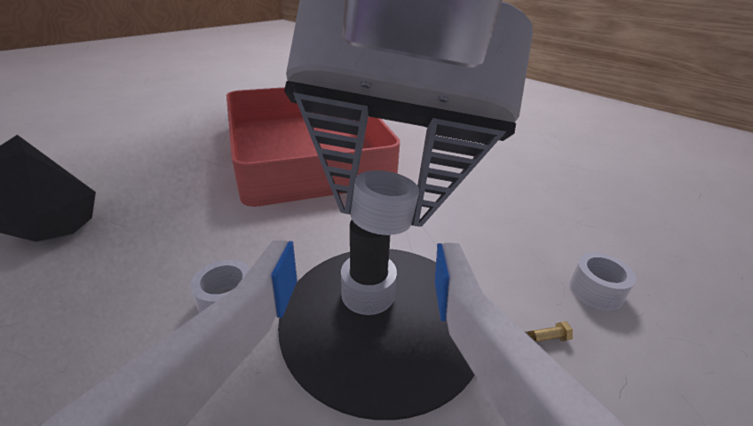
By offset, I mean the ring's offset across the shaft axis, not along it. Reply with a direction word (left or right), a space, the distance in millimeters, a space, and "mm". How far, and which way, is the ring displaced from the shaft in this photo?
right 5.2 mm

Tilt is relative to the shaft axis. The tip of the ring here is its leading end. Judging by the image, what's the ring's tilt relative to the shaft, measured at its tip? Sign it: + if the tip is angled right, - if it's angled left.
-7°

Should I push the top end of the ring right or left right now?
Left

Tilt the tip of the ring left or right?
Right

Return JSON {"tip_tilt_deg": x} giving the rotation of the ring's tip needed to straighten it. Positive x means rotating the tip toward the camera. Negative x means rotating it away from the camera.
{"tip_tilt_deg": -4}

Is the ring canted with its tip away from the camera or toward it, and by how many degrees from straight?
Tip toward the camera, 4°
